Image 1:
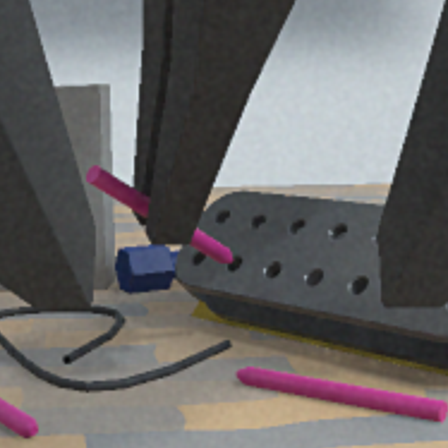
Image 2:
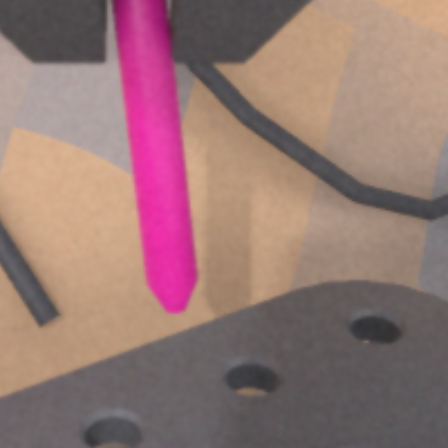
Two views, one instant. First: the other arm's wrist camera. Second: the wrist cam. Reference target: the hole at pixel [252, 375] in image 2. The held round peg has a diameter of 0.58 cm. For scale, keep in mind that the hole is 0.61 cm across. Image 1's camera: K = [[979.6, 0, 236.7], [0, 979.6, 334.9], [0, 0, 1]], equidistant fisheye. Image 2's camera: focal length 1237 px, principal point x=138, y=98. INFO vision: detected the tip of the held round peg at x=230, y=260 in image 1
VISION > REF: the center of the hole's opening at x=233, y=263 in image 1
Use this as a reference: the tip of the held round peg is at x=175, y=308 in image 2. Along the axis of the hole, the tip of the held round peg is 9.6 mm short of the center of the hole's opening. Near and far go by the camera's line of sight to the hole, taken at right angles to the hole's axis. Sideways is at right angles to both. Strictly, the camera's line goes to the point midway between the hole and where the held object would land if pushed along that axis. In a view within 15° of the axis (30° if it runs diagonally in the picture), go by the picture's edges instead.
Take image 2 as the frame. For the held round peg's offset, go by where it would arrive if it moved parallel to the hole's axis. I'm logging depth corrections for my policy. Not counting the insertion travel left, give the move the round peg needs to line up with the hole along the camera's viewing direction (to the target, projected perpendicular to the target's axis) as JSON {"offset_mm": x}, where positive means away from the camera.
{"offset_mm": 1}
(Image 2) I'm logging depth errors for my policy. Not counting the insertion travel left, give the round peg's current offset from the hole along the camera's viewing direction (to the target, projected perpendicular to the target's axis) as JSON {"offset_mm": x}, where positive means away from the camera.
{"offset_mm": -1}
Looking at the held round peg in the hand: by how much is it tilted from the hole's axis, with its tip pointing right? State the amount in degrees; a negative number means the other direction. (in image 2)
+7
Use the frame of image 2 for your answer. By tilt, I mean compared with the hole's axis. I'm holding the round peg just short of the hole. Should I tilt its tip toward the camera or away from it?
Away from the camera.
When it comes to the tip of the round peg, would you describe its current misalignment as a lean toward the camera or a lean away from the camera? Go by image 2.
Toward
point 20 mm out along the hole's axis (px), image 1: x=202, y=230
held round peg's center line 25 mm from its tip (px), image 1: x=183, y=230
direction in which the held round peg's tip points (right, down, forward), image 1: [0.60, 0.33, 0.73]
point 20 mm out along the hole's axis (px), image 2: x=259, y=224
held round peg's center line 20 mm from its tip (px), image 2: x=155, y=136
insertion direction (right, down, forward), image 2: [0.00, 0.91, 0.42]
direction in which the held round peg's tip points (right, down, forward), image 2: [0.12, 0.96, 0.26]
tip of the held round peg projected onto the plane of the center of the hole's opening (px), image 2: x=174, y=379
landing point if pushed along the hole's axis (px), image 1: x=245, y=275
